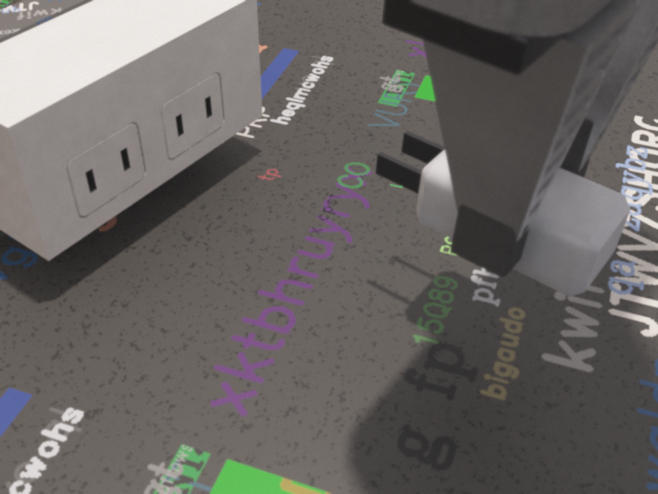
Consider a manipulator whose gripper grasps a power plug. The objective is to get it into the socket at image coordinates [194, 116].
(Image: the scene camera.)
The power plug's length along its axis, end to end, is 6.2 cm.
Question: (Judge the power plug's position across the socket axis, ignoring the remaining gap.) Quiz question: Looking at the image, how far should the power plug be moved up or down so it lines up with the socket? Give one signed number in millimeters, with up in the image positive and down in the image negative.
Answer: -14 mm

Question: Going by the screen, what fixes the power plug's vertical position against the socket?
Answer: Bring it lower

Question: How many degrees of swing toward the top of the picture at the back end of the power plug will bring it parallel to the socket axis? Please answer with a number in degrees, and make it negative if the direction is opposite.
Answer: 0.9

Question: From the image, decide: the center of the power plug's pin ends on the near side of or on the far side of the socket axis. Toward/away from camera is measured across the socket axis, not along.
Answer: near side

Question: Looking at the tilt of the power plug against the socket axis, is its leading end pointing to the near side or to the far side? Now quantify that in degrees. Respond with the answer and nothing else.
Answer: 0.8 degrees to the near side

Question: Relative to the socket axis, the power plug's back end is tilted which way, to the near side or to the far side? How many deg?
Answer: 0.8 degrees to the far side
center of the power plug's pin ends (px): [390, 151]
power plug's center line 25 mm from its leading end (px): [472, 188]
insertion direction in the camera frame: [-0.80, -0.42, 0.43]

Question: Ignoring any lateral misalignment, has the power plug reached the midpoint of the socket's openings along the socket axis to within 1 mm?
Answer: no
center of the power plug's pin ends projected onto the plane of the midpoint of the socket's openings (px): [208, 72]
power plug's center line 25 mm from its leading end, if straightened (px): [472, 187]
